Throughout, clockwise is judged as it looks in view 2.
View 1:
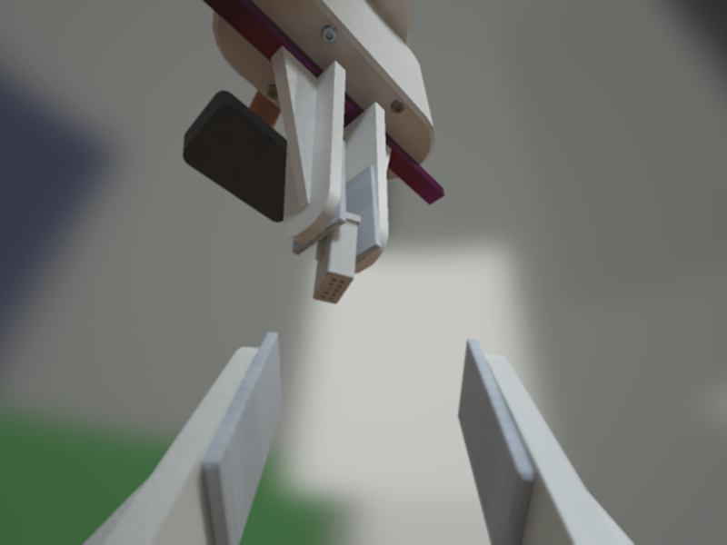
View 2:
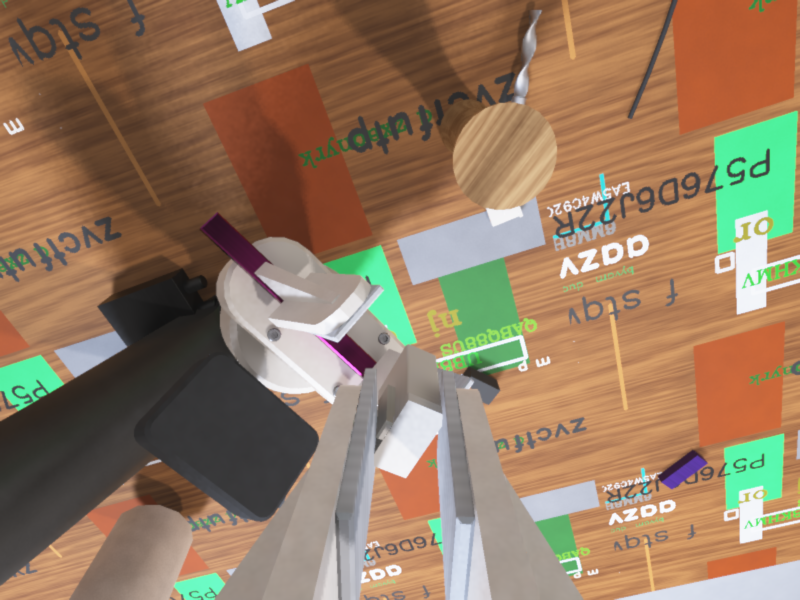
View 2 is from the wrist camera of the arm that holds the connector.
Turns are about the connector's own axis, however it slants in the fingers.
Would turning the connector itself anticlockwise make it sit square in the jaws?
Yes

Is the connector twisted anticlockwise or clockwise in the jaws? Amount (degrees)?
26.0 deg clockwise
